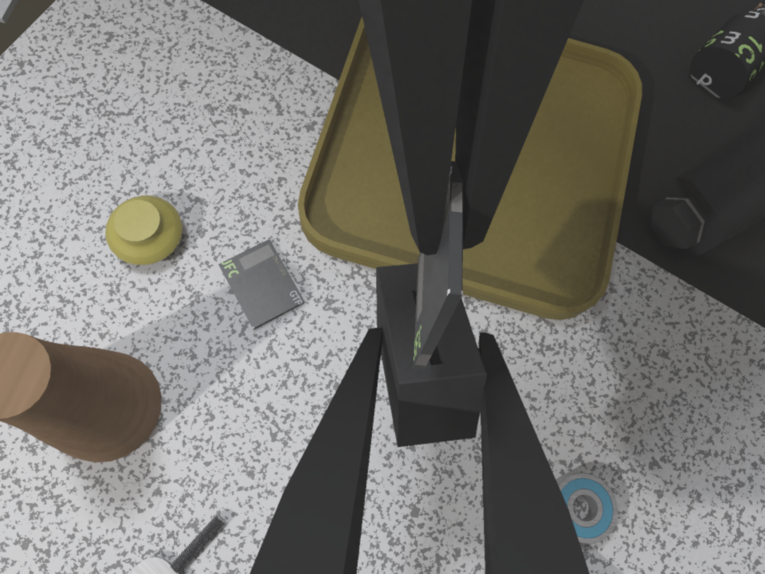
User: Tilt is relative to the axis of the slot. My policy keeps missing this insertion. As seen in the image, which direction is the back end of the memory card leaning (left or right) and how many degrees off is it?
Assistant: Right, 8 degrees
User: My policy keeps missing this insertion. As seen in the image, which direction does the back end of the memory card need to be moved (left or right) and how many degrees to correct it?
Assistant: Left, 8 degrees
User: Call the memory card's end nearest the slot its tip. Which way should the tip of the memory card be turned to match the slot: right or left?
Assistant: Right
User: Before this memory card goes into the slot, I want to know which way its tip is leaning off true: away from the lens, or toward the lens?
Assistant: Away from the lens
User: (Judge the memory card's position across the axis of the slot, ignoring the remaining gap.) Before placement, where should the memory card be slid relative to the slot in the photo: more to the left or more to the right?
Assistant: It should be slid more to the right.
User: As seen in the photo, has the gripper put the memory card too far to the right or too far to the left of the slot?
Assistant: It has put it too far to the left.
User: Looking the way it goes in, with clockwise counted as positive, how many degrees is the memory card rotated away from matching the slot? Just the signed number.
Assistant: +11
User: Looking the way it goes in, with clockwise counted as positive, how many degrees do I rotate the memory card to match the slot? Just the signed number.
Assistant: -11
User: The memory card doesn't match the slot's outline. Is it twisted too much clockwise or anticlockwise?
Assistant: clockwise
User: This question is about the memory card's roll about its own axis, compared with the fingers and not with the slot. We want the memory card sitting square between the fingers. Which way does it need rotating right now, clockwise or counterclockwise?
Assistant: It needs rotating counterclockwise, by 17°.
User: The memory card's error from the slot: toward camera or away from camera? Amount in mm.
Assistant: Toward camera, 17 mm.
